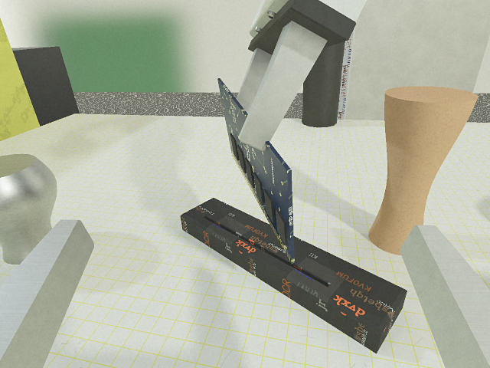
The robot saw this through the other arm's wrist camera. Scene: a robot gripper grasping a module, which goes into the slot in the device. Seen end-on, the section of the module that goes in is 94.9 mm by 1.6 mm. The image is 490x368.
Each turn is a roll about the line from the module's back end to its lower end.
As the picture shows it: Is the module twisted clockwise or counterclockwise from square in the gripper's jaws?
counterclockwise
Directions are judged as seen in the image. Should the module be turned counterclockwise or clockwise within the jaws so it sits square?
clockwise
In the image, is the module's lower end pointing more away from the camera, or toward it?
away
